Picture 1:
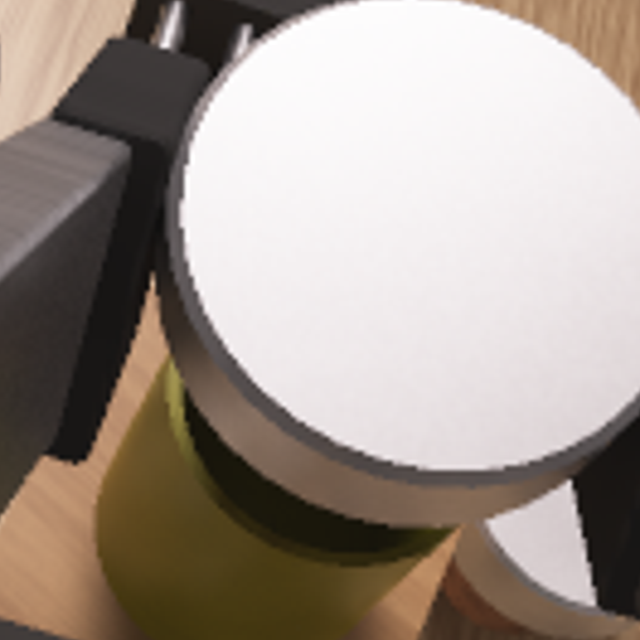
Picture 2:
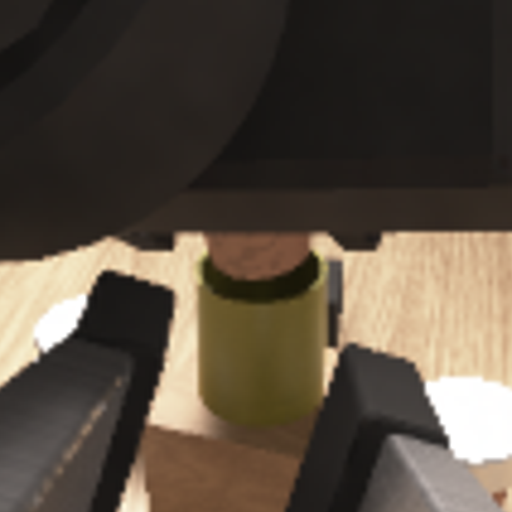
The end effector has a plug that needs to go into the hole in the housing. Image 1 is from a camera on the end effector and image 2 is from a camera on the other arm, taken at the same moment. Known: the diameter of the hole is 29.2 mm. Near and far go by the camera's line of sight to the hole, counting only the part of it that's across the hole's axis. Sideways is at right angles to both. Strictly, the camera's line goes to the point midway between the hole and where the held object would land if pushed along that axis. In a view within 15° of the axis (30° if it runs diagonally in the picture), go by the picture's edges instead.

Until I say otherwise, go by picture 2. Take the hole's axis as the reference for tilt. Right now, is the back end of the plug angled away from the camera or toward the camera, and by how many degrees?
Toward the camera, 6 degrees

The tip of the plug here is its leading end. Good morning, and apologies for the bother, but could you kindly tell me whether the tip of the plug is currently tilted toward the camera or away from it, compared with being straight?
Away

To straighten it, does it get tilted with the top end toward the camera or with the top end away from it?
Top away

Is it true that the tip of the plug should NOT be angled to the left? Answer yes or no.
no
